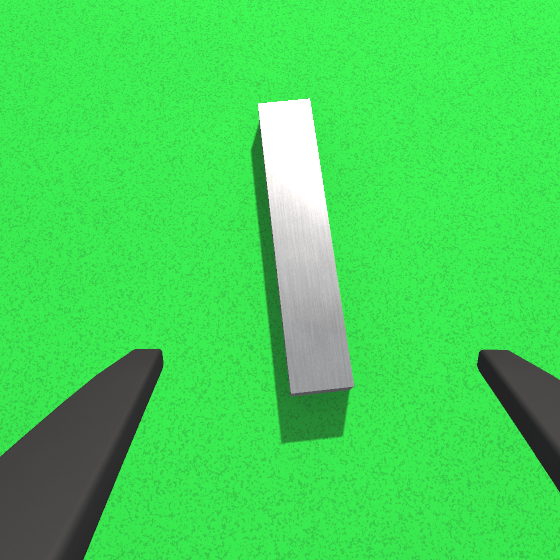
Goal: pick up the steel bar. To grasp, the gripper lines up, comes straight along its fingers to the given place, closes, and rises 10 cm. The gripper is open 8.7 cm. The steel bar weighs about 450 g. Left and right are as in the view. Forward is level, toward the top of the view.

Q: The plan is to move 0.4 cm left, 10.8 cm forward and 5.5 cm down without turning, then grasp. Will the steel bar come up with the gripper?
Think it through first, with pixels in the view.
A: Open fingertips: (200, 137) and (392, 137)
Their height above the table: 3.4 cm
Way in: clear.
Between the pads: nothing. They close 2.2 cm short of it.
Answer: No
